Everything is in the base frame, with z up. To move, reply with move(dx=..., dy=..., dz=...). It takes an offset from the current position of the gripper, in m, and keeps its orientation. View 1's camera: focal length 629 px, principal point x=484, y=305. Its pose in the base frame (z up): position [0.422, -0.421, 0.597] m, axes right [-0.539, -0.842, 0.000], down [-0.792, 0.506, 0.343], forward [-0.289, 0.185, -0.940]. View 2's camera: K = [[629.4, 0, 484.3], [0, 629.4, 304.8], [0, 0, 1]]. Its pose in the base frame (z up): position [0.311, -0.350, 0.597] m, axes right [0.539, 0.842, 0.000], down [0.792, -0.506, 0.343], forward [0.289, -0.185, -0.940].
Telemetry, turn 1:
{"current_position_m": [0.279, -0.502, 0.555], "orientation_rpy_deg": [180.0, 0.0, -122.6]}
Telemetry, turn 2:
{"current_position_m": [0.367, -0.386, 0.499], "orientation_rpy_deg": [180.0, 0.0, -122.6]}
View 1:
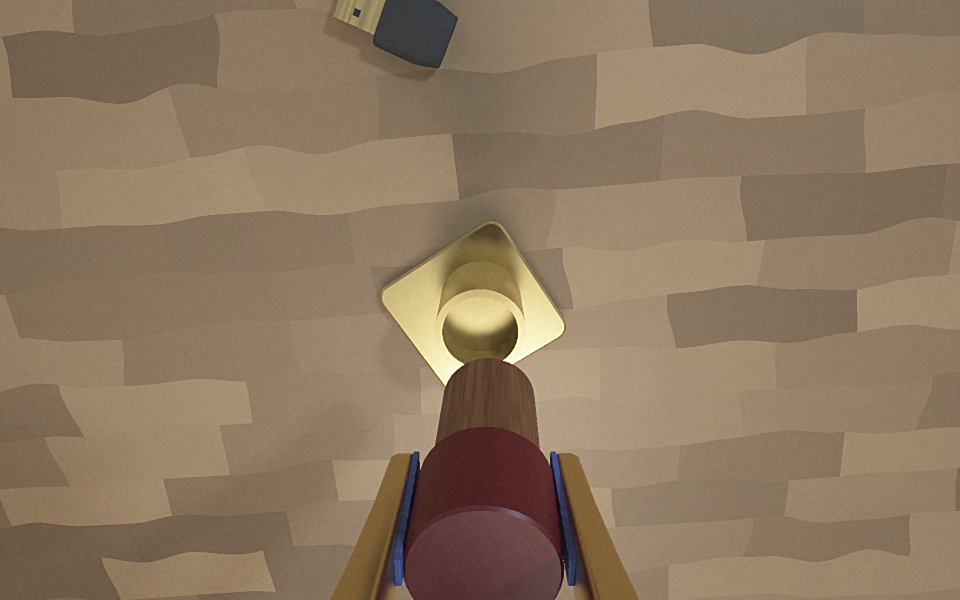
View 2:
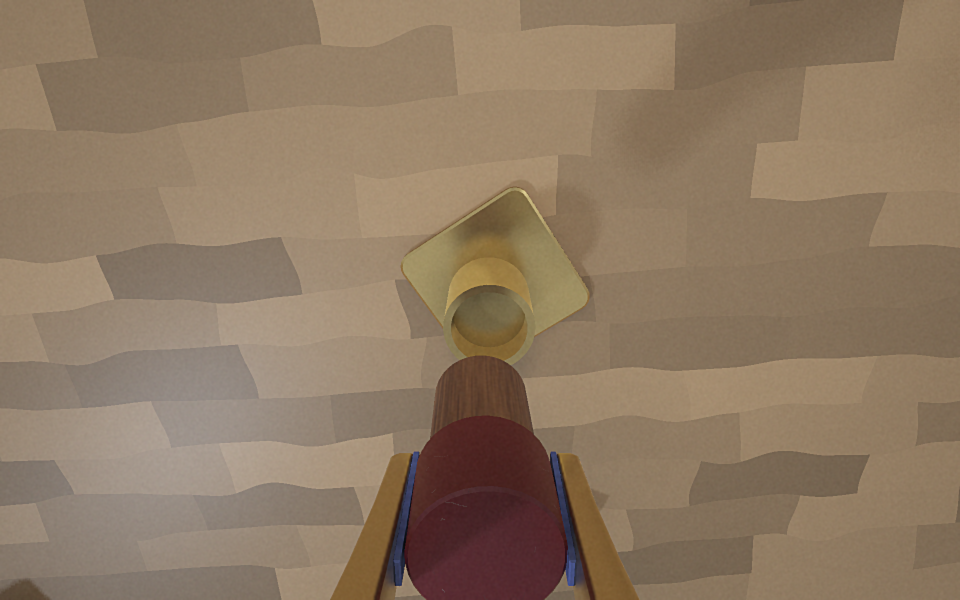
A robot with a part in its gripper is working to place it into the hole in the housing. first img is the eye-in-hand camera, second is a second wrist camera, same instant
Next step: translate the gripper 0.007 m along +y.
move(dx=0.000, dy=0.007, dz=0.000)
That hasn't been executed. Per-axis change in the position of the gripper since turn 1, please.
[0.088, 0.116, -0.056]
